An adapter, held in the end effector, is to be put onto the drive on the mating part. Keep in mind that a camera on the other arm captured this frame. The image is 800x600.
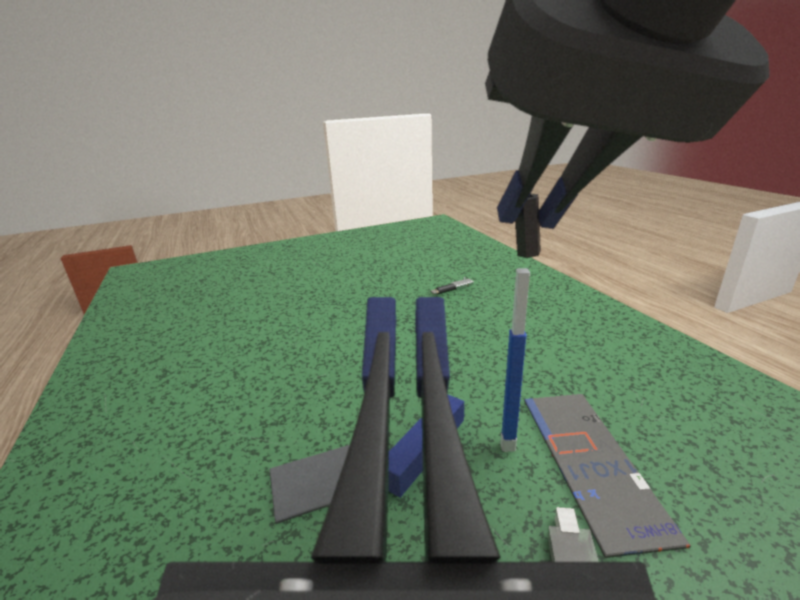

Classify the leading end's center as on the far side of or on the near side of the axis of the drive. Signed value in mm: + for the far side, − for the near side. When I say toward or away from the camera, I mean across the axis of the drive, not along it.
1.1
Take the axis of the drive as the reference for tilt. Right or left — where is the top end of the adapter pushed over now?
It is pushed over to the left.
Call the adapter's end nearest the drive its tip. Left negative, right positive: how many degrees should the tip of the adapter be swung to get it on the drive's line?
-7.4°
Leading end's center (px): [529, 253]
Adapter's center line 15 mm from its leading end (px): [527, 227]
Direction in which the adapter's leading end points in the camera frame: [0.17, 0.89, 0.43]
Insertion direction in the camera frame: [0.04, 0.90, 0.44]
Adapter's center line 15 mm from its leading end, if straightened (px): [531, 227]
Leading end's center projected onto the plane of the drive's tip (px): [527, 270]
